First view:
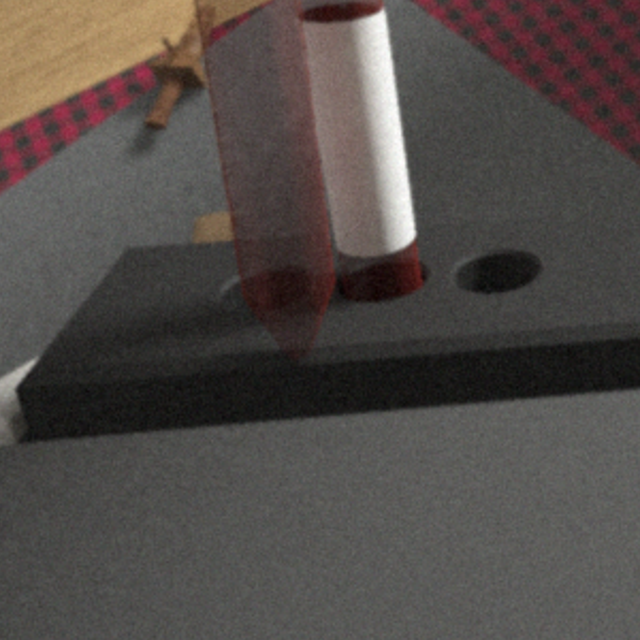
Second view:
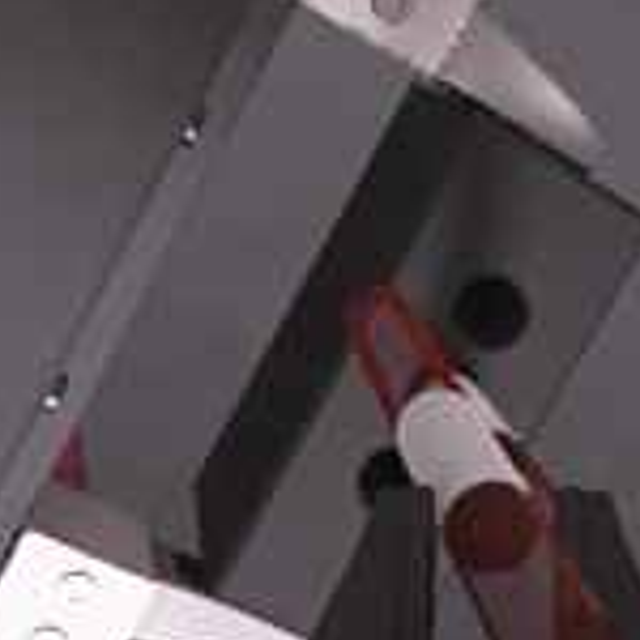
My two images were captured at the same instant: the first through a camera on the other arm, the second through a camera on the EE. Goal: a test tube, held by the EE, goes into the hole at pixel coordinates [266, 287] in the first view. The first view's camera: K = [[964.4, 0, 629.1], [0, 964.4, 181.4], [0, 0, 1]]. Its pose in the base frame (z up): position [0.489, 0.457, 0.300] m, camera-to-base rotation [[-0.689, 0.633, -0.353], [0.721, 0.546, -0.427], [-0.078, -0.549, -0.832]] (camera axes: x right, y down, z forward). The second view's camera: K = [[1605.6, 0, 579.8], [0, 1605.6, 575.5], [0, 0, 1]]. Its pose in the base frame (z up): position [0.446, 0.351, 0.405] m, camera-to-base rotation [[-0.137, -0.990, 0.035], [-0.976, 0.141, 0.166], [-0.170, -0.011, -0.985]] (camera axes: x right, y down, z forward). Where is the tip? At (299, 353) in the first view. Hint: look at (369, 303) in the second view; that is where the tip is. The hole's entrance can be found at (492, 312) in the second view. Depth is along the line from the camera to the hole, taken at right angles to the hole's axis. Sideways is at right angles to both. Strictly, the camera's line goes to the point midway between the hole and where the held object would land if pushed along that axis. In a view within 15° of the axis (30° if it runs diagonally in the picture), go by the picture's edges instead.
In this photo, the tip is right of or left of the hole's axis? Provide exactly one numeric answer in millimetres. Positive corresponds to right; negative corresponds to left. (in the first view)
1.8

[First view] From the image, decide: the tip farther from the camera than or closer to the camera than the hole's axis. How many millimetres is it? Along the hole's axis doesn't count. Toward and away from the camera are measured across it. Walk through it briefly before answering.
The first view: tip at (299, 353), hole at (266, 287)
The second view: tip at (369, 303), hole at (492, 312)
Let g be the gap along the axis, d the offset away from the first view's camera, and s the offset to the right in the first view
s ≈ 1.8 mm
In the first view it looks -6.9 mm out along the axis: 0.89 g + 0.46 d = -6.9
In the second view it looks -11.4 mm out along the axis: 0.28 g + 0.8 d + 0.52 s = -11.4
Solving: g = 0.3 mm, d = -15.5 mm
Final answer: closer, 15.5 mm

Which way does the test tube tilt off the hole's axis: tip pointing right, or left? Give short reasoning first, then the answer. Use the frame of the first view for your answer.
Tip at (299, 353)
30 mm back along its center line: (255, 49)
If it were straight, that would be at (237, 52)
The difference has a component of 18.3 px right
At about 12.69 px/mm, that's 18.3 / 12.69 = 1.4 mm
Its tail end leans asin(1.4 / 30) = 3° that way, so its tip points left
Final answer: left
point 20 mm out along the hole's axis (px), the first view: (229, 115)
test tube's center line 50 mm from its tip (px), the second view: (440, 432)
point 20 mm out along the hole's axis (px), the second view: (528, 347)
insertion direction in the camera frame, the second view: [-0.25, -0.35, 0.90]
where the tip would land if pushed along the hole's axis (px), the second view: (369, 303)
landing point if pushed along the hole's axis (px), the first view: (299, 355)

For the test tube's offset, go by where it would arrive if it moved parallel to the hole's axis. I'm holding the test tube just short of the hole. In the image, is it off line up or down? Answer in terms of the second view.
up

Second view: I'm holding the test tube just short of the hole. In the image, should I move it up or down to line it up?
down
